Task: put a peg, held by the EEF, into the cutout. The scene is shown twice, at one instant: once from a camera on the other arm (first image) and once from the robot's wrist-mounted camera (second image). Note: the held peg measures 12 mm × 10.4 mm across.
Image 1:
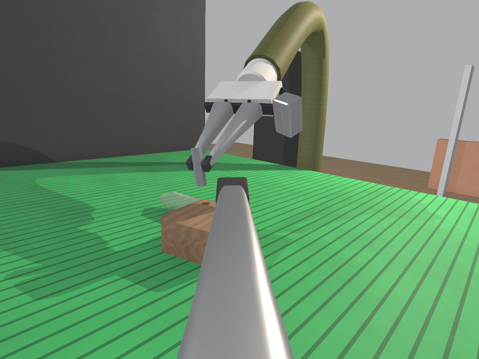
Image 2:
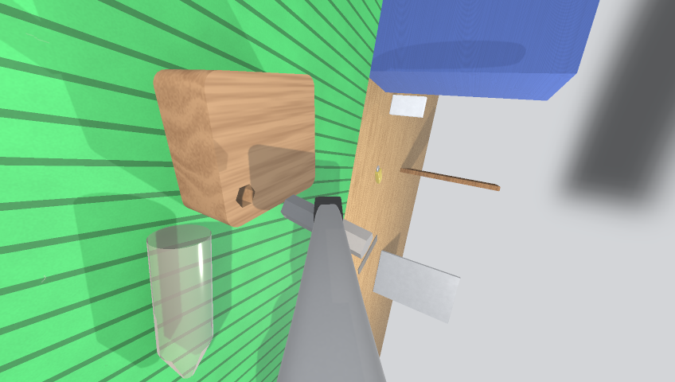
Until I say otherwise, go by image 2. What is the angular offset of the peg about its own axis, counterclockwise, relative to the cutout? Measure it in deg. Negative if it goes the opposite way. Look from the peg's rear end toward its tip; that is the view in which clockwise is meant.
3.7
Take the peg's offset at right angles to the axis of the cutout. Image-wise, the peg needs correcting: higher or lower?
Lower
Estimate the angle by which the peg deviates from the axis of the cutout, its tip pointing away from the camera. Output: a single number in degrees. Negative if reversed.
-5.6
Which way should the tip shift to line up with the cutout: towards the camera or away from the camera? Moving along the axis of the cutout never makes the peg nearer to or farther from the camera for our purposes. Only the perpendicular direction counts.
towards
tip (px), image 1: [201, 185]
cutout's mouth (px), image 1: [205, 203]
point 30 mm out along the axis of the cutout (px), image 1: [205, 178]
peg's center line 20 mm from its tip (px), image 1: [198, 167]
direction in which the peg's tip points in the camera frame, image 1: [0.11, 0.98, 0.17]
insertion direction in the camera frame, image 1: [-0.04, 0.97, 0.25]
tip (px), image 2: [289, 205]
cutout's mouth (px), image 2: [245, 195]
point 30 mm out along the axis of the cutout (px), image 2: [293, 211]
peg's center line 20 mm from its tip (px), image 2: [323, 223]
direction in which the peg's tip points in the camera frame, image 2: [-0.85, -0.38, 0.37]
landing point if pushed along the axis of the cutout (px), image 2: [254, 194]
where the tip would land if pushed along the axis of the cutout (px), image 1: [201, 204]
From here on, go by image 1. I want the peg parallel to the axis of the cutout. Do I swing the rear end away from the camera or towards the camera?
towards
